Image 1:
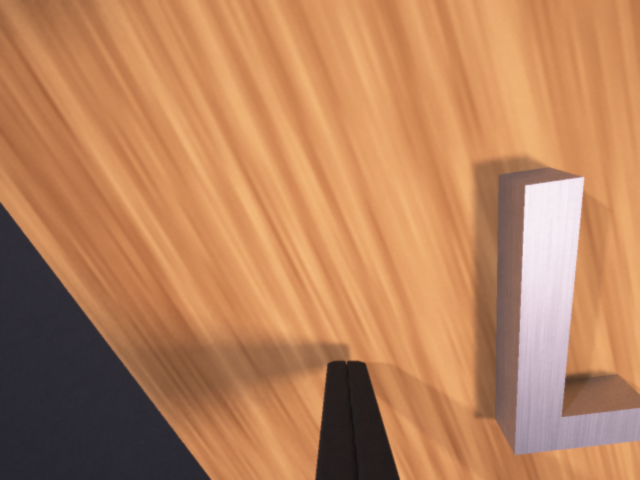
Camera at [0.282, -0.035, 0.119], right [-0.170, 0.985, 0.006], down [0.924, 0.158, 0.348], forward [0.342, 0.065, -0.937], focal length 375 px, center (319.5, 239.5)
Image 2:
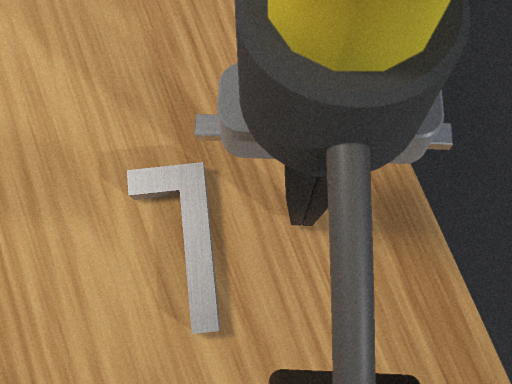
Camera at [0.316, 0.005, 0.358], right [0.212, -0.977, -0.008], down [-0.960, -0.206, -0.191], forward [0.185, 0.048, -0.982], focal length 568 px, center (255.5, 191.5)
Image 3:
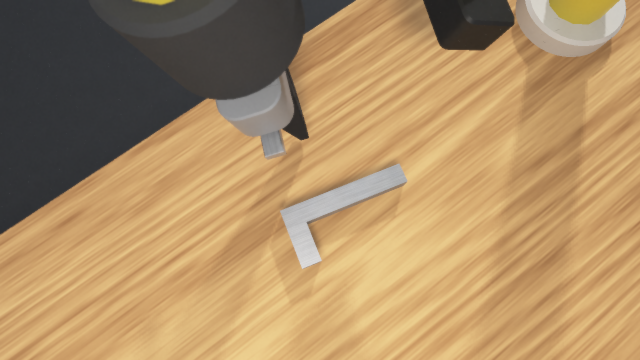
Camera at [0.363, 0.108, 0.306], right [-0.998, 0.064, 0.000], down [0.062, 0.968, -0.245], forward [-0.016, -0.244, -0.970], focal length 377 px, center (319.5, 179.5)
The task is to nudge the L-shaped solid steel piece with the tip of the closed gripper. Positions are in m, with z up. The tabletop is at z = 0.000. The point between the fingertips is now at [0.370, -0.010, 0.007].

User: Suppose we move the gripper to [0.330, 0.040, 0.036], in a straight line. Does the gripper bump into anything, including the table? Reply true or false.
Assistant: false
